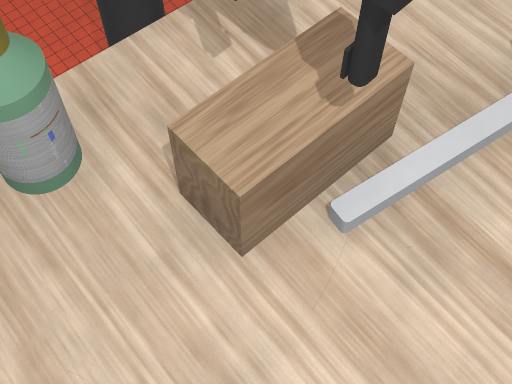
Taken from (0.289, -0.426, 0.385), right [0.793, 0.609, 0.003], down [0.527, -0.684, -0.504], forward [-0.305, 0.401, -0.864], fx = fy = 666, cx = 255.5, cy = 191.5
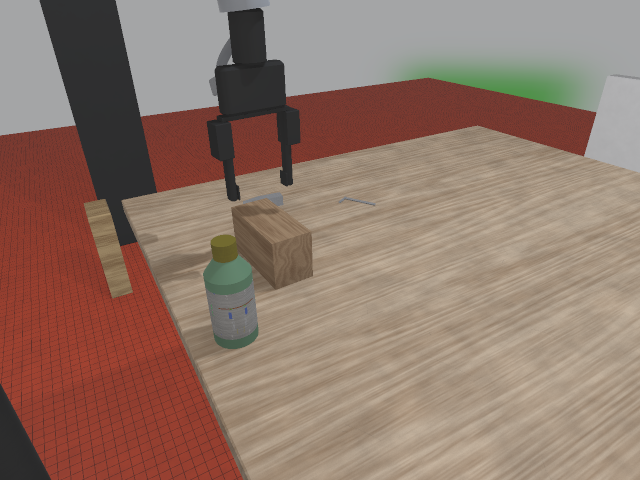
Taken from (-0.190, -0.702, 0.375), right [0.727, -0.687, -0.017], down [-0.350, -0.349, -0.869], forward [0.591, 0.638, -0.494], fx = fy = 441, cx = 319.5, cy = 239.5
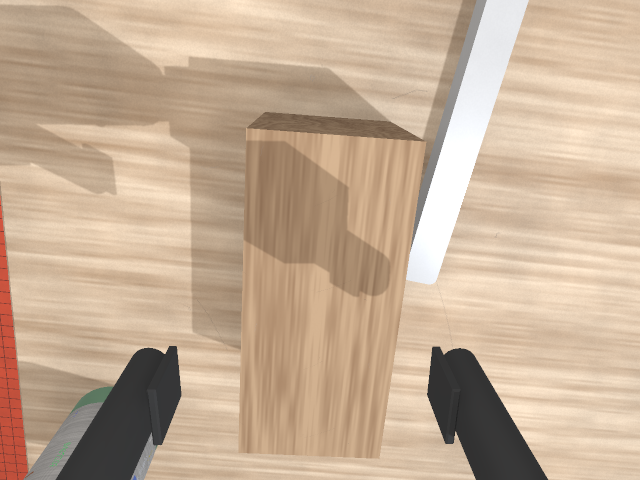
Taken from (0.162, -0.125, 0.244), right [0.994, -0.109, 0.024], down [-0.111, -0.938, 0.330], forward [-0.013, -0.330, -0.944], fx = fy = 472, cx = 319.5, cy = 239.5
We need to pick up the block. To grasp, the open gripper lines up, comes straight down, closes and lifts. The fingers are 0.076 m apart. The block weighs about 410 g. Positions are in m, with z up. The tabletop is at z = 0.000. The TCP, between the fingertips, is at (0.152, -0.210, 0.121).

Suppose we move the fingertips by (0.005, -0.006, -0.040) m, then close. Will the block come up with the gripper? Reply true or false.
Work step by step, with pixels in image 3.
Open fingertips: (223, 320) and (417, 321)
Their height above the table: 0.081 m
Way in: clear.
Between the pads: nothing. They close 0.004 m short of it.
Answer: false
